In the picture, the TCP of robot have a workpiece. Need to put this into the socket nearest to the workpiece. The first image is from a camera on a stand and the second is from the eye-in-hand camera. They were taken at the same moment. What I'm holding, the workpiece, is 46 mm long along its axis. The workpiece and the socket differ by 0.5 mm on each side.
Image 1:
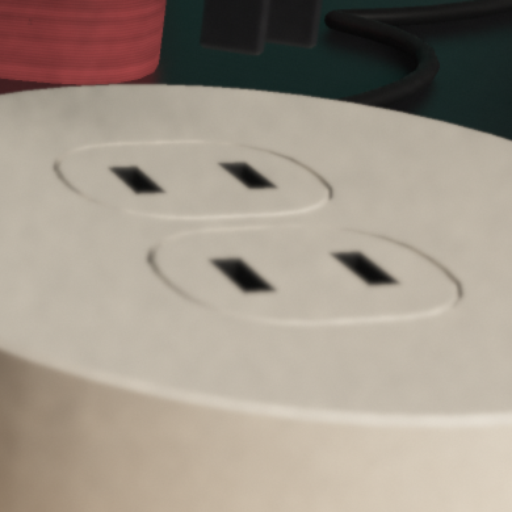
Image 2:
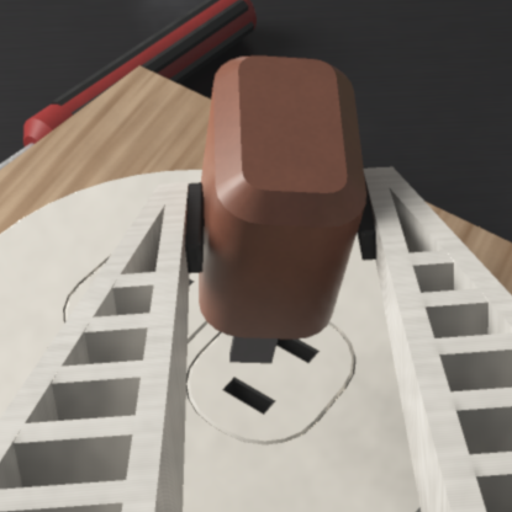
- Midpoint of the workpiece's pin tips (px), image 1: x=258, y=47
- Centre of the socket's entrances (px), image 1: x=192, y=177
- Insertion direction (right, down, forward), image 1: [-0.07, 0.90, 0.43]
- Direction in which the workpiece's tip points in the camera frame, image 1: [-0.08, 0.95, 0.29]
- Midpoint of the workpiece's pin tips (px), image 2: x=249, y=324
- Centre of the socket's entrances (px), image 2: x=271, y=370
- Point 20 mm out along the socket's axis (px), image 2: x=277, y=286
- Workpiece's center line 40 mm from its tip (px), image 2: x=284, y=151
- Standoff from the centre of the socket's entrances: 14 mm
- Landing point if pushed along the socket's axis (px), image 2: x=246, y=383
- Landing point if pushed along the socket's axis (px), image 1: x=239, y=181
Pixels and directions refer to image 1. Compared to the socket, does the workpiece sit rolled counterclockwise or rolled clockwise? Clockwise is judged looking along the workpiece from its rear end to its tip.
Counterclockwise
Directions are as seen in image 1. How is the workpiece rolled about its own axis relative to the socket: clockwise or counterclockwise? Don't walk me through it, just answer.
Counterclockwise
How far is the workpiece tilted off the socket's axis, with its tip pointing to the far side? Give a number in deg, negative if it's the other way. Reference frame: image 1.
-9
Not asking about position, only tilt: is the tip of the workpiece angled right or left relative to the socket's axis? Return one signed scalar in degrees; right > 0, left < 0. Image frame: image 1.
1
